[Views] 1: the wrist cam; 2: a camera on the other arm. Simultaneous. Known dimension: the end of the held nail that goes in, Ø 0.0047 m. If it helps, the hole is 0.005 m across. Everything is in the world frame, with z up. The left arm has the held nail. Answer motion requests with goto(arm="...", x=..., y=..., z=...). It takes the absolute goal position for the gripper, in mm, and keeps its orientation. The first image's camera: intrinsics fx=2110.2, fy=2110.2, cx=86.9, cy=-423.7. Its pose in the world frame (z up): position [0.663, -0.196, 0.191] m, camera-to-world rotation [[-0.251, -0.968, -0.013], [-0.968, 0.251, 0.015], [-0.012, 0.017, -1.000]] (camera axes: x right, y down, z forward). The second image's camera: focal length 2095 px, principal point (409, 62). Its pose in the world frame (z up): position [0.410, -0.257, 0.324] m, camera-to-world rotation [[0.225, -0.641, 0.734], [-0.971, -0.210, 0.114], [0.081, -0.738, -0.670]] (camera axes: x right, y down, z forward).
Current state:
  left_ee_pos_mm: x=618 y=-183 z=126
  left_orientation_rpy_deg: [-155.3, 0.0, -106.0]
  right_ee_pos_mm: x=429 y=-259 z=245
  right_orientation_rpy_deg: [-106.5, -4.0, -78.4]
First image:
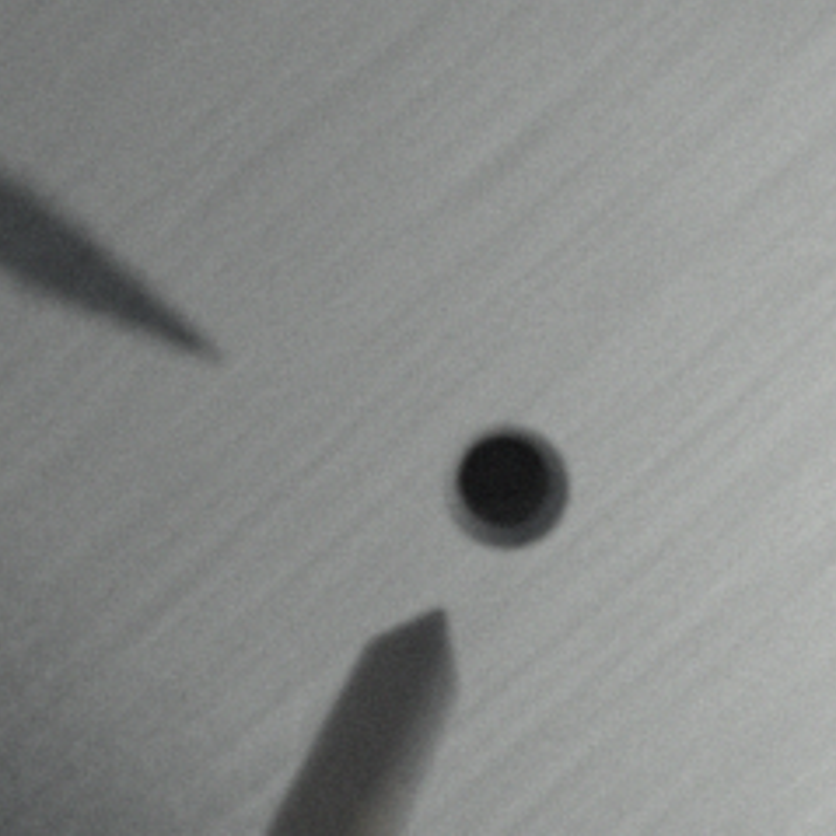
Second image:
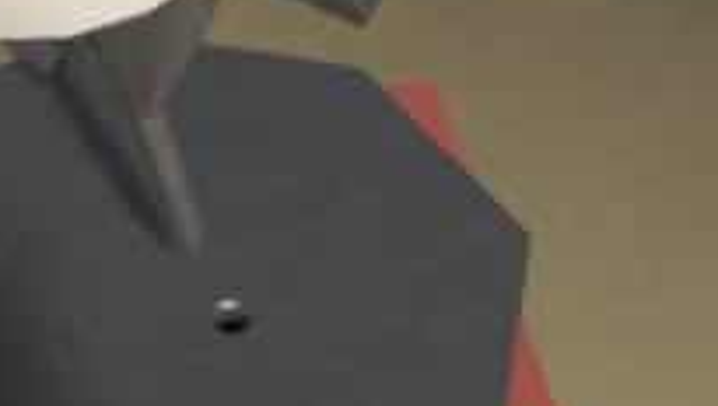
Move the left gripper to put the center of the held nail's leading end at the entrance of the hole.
goto(arm="left", x=618, y=-188, z=116)
